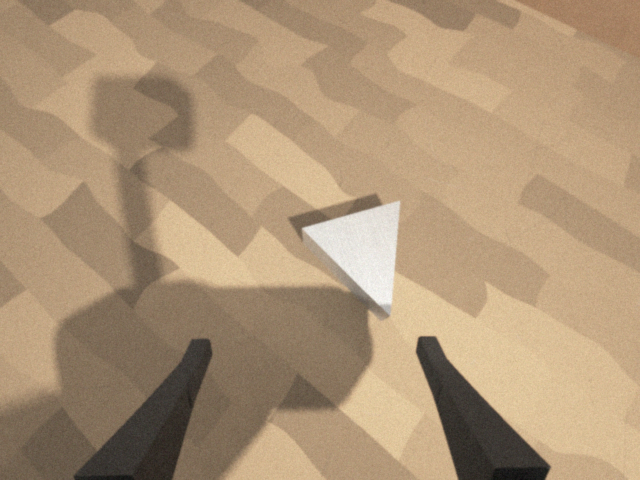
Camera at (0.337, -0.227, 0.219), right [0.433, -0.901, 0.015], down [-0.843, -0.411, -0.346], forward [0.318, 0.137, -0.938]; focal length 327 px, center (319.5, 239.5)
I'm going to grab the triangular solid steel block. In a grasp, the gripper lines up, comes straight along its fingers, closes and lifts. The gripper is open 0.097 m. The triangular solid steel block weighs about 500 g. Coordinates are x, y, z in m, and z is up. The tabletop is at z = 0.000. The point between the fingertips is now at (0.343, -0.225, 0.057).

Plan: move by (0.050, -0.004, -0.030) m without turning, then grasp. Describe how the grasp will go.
It slips out of the fingers as they lift.
